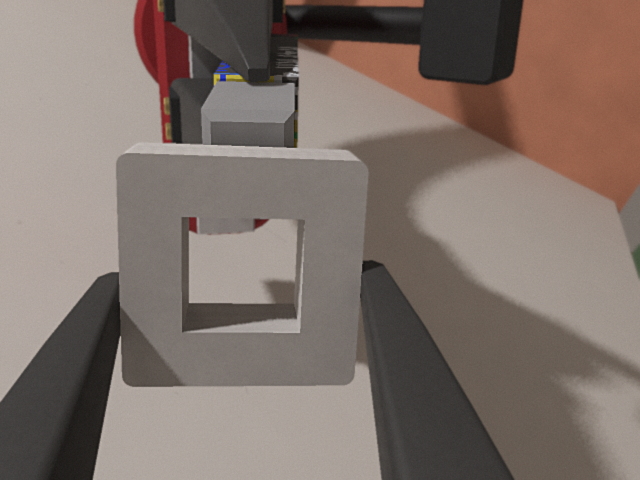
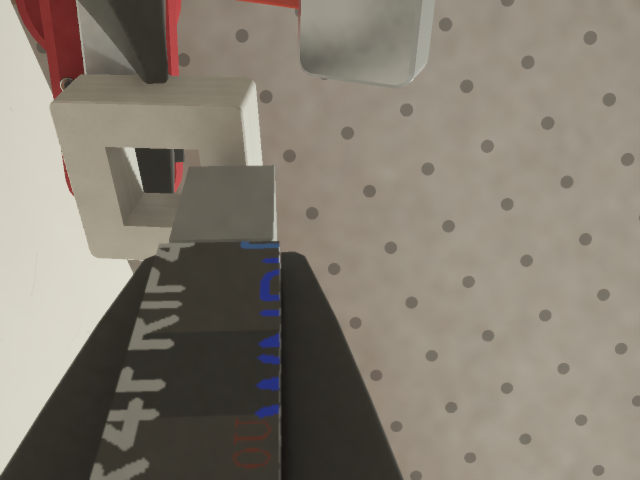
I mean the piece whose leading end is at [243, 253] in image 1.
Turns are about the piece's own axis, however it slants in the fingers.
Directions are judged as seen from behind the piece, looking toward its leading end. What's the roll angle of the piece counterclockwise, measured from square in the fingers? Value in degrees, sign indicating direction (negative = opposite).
-5
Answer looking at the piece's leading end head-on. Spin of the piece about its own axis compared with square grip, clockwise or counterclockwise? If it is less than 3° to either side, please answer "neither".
Counterclockwise
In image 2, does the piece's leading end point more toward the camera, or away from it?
Toward
